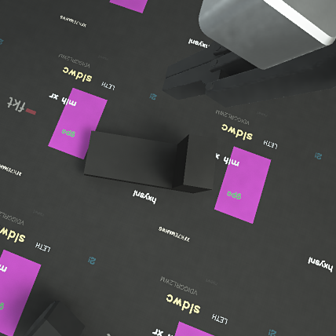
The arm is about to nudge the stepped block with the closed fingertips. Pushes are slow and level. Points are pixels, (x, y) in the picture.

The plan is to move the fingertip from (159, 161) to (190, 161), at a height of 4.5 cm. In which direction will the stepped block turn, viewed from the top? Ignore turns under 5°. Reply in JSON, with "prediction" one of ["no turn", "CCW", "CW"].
{"prediction": "no turn"}
